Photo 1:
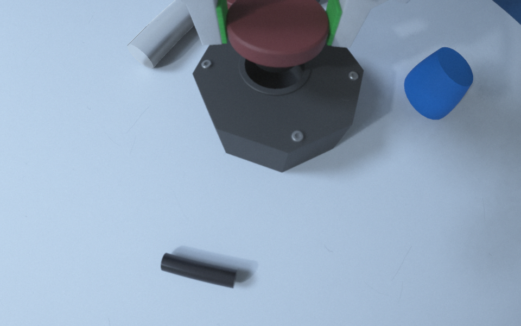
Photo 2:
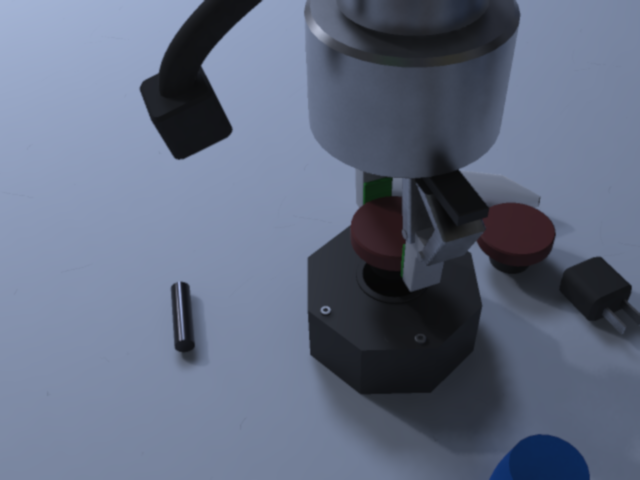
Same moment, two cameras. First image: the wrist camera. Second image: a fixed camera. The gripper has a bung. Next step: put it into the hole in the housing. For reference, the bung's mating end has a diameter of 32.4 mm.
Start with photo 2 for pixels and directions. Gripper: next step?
It's lined up and straight, so slide it straight in.
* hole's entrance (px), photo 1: [274, 63]
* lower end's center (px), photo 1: [275, 53]
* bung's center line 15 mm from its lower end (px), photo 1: [277, 33]
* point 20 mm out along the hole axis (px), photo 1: [276, 39]
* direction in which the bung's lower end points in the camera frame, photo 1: [0.00, 0.27, 0.96]
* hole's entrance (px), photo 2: [393, 273]
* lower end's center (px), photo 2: [393, 262]
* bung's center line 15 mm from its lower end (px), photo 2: [394, 242]
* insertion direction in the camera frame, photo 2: [0.03, 0.70, 0.71]
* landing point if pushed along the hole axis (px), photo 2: [392, 273]
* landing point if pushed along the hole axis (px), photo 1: [274, 64]
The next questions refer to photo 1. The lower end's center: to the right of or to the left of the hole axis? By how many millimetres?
0.0 mm
